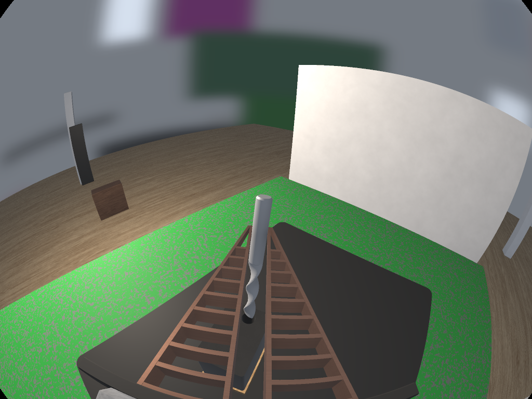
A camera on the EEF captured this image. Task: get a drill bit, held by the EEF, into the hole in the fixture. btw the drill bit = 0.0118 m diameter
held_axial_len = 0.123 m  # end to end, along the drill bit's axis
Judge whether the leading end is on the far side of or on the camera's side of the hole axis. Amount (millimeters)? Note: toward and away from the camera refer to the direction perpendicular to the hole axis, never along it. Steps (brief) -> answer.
Leading end at [248, 314], hole at [248, 318]
Gap along the axis ≈ 1.4 mm
Pushed straight in, it lands at [248, 315]
Its miss has a component of 3.2 px away from the camera
Scale that way ≈ 0.8 px/mm
Offset = 3.2 / 0.8 = 4.0 mm
So: 4.0 mm to the far side

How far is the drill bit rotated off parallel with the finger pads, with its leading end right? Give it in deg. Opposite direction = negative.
-3

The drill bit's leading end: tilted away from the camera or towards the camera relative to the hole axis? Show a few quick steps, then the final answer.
If it were straight, the drill bit would be seen about 34° from end-on
It's seen about 39° from end-on
Its back end leans 39 - 34 = 5° away from the camera, so its leading end points towards the camera
So: towards

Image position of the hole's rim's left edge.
[241, 317]

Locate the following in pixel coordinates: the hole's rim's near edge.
[248, 323]

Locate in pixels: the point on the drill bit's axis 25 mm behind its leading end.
[251, 297]

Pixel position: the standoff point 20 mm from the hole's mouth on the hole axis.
[249, 307]

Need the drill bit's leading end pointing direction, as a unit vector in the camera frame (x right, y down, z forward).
[-0.14, 0.94, 0.32]

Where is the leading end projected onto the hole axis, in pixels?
[248, 317]
